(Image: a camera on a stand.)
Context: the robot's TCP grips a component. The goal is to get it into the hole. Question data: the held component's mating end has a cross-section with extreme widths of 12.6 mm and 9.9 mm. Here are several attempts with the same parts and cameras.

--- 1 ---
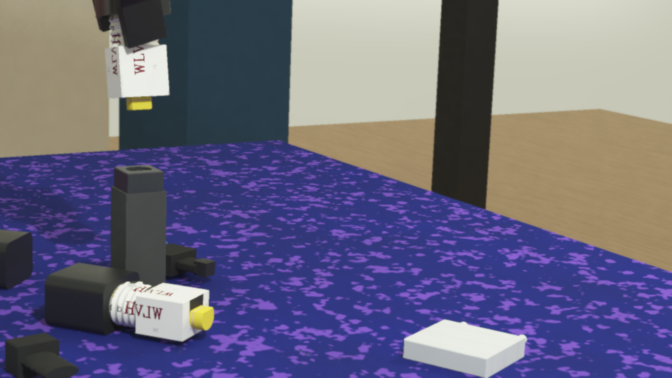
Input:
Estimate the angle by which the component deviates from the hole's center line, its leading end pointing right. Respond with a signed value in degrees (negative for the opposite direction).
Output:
4.2

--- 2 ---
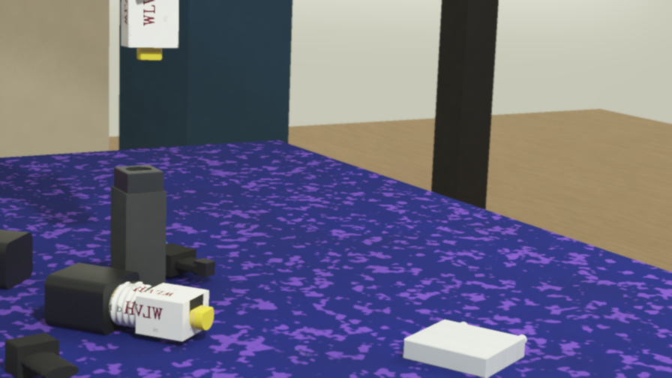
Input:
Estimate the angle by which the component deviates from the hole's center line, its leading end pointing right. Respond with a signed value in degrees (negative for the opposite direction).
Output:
0.2
